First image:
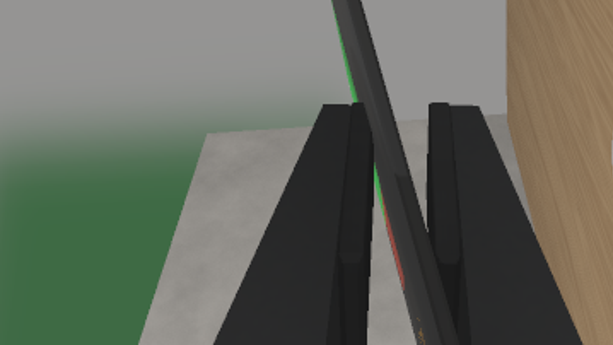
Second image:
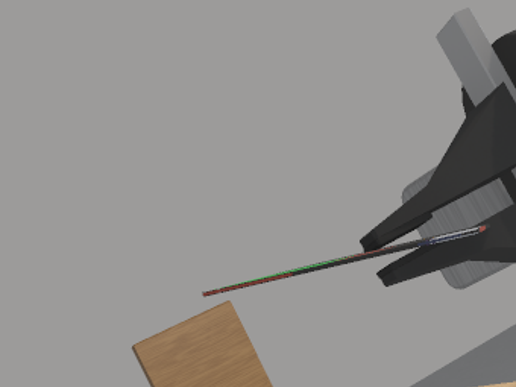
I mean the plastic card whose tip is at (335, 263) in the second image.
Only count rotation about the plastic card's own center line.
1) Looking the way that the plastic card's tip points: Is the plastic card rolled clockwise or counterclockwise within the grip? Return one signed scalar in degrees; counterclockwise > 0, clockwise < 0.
17
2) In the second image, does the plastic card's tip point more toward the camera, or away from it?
Toward
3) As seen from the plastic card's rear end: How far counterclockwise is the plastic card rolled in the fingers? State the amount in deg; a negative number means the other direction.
17
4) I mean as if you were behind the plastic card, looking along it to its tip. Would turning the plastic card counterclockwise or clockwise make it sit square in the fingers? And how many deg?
17° clockwise
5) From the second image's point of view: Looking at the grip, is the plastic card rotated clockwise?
Yes
